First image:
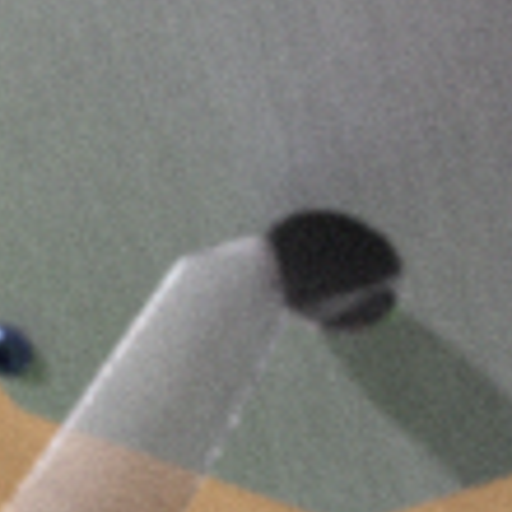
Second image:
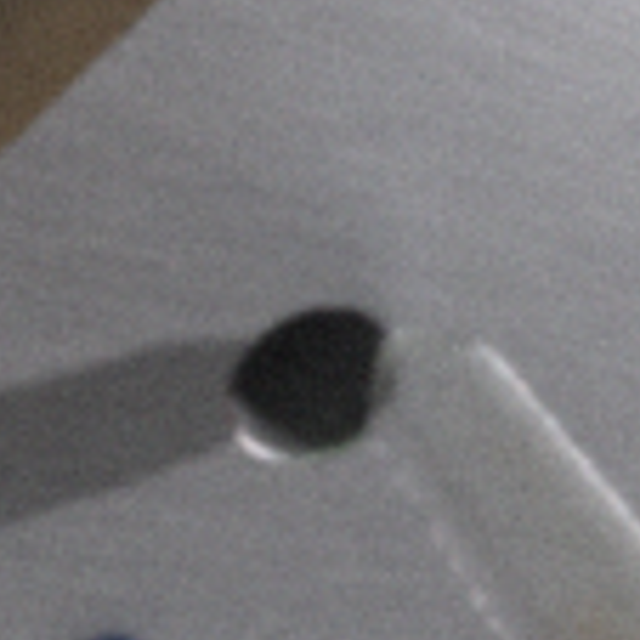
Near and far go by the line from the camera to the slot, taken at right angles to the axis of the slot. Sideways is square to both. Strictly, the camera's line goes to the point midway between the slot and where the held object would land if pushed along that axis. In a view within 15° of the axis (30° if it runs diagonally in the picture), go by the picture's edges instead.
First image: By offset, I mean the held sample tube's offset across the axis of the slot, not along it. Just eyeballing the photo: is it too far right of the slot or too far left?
It's too far left.
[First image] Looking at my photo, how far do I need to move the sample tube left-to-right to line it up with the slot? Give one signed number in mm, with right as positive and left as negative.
+7.0 mm
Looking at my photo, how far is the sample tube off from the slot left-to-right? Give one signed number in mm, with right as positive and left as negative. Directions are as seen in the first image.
-7.0 mm
